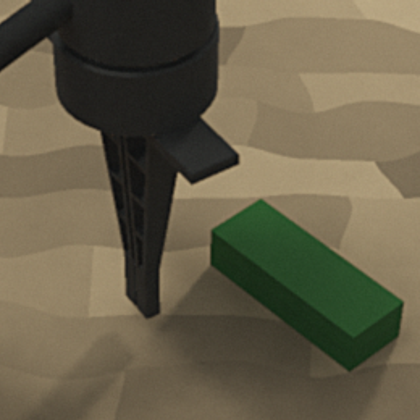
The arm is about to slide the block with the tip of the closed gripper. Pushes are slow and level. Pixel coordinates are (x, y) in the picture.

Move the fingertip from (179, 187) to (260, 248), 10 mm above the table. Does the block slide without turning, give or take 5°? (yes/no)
yes
